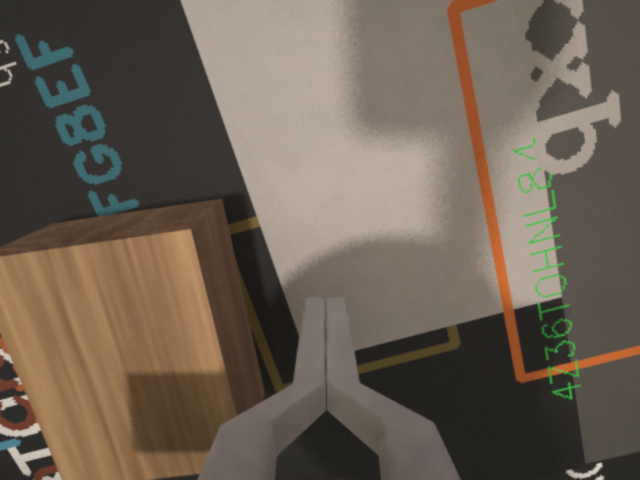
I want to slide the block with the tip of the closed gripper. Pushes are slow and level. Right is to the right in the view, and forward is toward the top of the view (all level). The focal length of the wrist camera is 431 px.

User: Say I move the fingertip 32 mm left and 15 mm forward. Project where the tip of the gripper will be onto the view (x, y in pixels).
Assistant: (195, 260)

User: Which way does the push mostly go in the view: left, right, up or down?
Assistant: left

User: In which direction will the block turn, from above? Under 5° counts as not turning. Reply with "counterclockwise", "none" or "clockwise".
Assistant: counterclockwise

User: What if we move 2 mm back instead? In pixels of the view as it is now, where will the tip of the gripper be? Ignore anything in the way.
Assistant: (324, 319)

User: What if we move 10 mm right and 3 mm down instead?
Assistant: (363, 308)

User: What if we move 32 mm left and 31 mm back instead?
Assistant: (213, 412)
